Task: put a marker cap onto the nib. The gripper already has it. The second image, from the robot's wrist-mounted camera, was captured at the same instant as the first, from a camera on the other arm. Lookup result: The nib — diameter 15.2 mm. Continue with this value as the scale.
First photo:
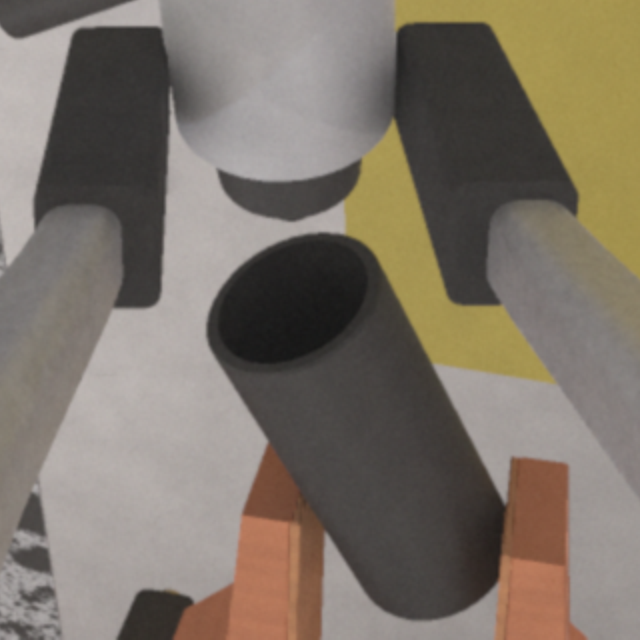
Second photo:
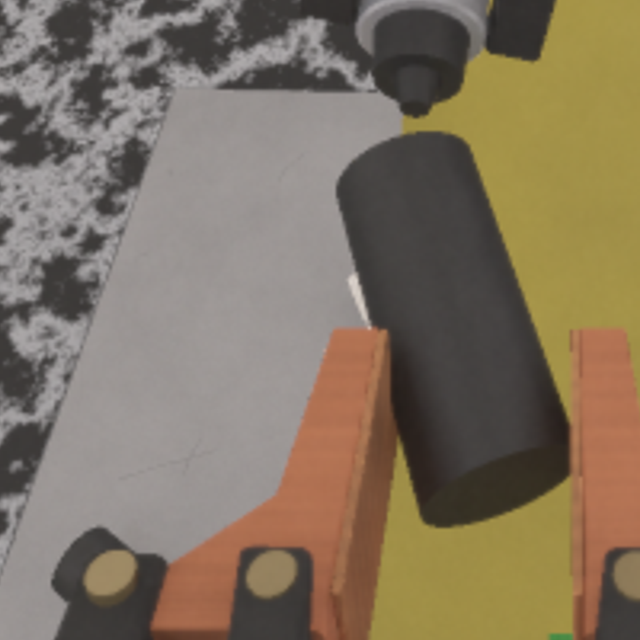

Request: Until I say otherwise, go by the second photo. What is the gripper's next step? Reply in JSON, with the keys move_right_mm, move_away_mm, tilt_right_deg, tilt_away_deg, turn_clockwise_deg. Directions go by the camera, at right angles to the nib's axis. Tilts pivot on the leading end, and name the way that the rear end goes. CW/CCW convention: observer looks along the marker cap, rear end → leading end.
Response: {"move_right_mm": 0.6, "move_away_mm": 2.2, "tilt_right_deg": -20, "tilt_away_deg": 4, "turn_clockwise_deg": 0}
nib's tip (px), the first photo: (292, 204)
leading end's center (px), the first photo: (291, 299)
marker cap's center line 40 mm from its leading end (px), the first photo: (422, 527)
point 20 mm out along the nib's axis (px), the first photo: (301, 334)
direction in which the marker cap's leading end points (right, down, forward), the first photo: [-0.42, -0.74, -0.52]
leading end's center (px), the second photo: (404, 173)
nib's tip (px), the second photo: (414, 109)
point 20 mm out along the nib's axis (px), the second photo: (402, 235)
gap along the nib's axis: 12 mm
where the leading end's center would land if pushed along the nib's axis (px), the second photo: (411, 101)
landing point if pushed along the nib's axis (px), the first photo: (285, 221)
